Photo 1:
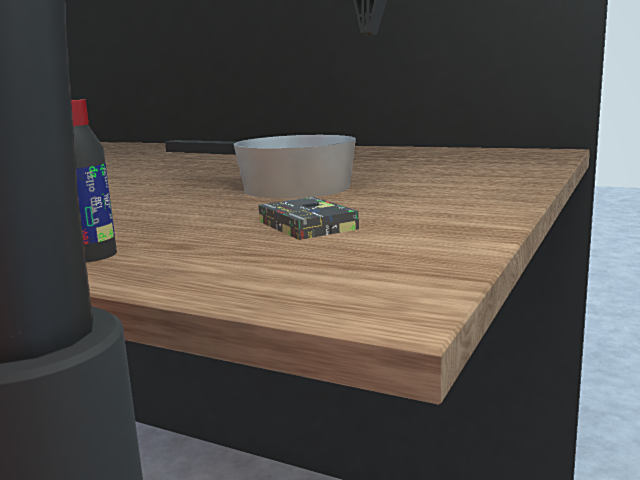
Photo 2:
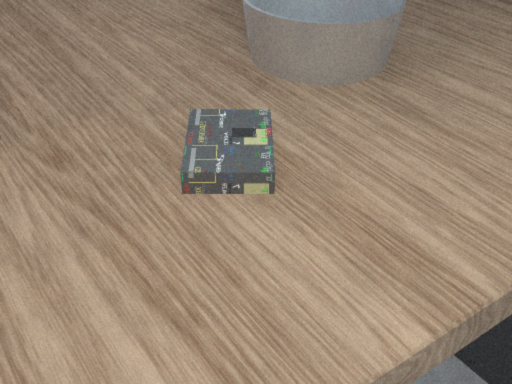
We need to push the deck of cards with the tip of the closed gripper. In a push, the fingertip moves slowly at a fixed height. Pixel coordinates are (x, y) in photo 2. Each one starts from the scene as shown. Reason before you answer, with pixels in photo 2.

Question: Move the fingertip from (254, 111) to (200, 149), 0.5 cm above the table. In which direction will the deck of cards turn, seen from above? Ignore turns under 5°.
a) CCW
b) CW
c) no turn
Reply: Center of mass: (229, 148)
Looking along the push, its line passes 2.0 cm right of the center of mass.
Pushing on the right turns it counterclockwise.
Answer: a

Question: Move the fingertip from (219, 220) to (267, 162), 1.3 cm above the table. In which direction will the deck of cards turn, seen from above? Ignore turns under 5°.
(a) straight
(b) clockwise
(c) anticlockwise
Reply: Center of mass: (229, 148)
Looking along the push, its line passes 3.4 cm right of the center of mass.
Pushing on the right turns it counterclockwise.
Answer: c

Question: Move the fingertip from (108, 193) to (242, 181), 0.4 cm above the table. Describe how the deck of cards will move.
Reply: Center of mass: (229, 148)
Looking along the push, its line passes 3.5 cm right of the center of mass.
Pushing on the right turns it counterclockwise.
Answer: It slides, and turns counterclockwise by about 40° (seen from above).
